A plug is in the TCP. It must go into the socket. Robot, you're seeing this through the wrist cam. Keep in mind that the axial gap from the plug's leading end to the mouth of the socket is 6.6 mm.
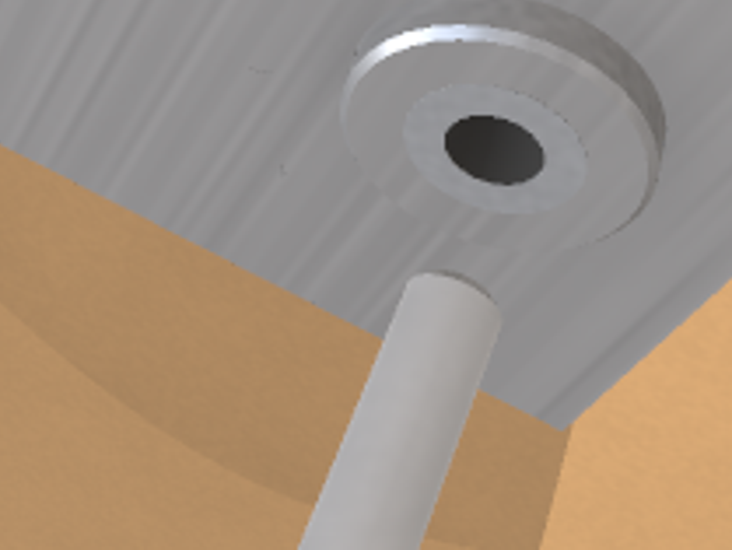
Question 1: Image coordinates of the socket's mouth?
(494, 150)
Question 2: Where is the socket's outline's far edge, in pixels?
(486, 181)
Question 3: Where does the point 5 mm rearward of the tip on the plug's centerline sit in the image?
(414, 405)
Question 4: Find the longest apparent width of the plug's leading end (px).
71
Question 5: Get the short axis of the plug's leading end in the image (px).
32
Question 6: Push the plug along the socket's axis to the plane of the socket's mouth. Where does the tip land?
(492, 163)
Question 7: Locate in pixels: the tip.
(459, 291)
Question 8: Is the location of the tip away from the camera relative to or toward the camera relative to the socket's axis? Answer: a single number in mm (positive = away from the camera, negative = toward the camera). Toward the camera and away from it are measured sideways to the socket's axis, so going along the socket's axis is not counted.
0.9
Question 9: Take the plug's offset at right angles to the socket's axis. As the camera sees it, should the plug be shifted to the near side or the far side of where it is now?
the near side
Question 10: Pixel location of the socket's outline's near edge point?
(503, 117)
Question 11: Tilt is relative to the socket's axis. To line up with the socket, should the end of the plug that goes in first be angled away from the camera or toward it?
away
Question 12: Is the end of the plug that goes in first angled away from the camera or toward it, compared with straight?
toward
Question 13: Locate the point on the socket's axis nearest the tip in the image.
(460, 277)
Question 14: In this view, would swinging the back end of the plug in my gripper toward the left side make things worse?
Yes
